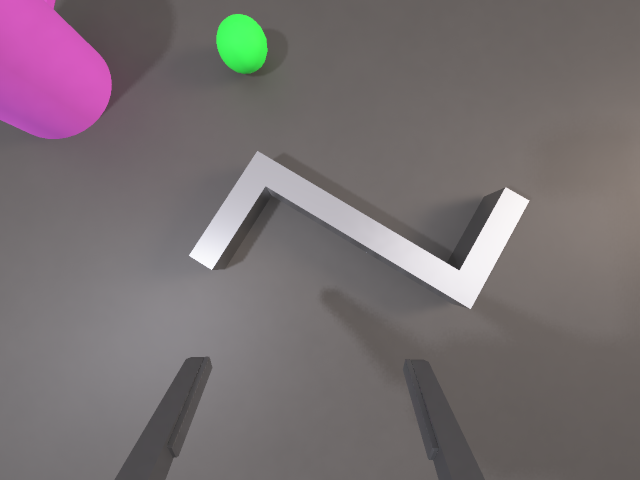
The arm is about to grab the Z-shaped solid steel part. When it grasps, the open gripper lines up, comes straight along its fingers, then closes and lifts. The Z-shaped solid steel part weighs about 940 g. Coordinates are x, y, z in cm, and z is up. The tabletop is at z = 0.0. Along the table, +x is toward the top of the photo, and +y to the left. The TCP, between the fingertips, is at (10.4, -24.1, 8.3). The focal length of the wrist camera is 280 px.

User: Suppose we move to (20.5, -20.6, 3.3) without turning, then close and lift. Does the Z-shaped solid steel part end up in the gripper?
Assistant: No.
